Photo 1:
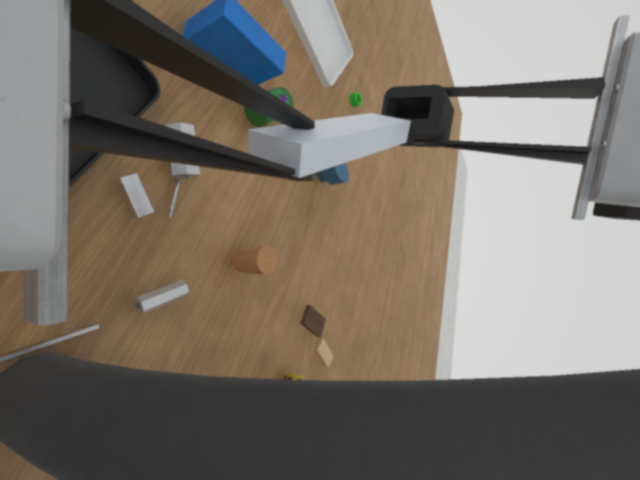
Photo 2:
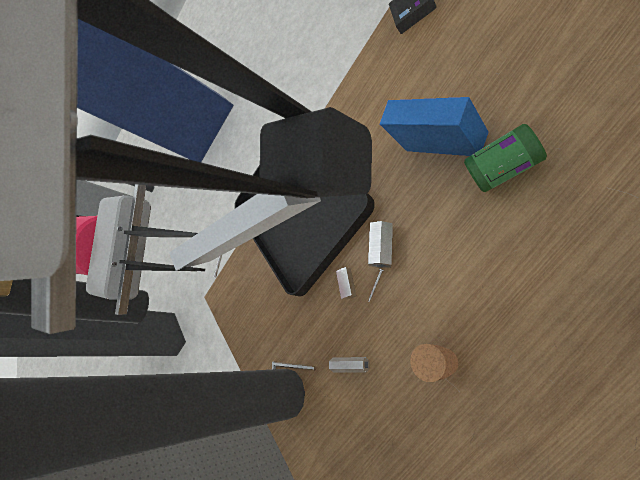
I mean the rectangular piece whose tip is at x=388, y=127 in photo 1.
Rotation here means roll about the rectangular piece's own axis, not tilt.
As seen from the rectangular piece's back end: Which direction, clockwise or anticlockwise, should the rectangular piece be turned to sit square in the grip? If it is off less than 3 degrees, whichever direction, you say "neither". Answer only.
Anticlockwise
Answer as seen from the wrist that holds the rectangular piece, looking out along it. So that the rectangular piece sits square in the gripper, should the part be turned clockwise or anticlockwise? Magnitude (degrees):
19 degrees anticlockwise
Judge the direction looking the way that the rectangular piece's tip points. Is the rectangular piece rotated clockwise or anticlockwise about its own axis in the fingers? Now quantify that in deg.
19 degrees clockwise
